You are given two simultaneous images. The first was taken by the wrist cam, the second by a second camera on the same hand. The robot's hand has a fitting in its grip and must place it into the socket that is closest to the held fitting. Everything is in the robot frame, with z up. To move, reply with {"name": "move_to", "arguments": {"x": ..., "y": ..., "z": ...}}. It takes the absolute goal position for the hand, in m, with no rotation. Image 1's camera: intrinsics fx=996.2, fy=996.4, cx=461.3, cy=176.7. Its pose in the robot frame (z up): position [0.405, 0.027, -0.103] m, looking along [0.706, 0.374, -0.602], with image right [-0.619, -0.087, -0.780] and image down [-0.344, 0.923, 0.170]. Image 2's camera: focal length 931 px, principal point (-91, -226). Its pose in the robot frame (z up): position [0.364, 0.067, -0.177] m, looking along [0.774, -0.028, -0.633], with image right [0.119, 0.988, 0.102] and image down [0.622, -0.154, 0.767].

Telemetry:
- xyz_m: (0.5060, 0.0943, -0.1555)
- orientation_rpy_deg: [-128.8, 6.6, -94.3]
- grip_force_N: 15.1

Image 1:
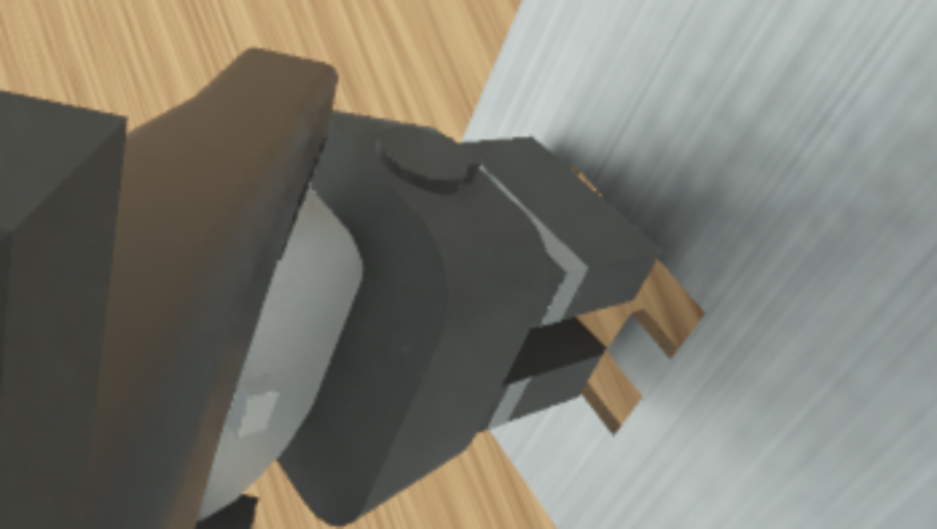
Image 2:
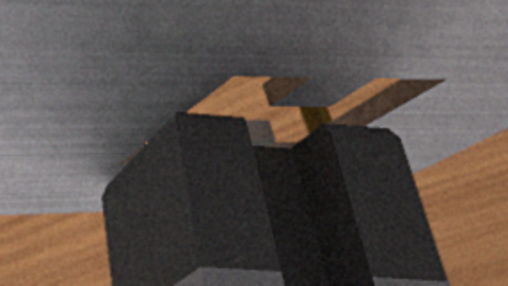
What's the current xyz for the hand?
(0.5060, 0.0943, -0.1555)
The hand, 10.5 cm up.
{"name": "move_to", "arguments": {"x": 0.5060, "y": 0.0943, "z": -0.0505}}
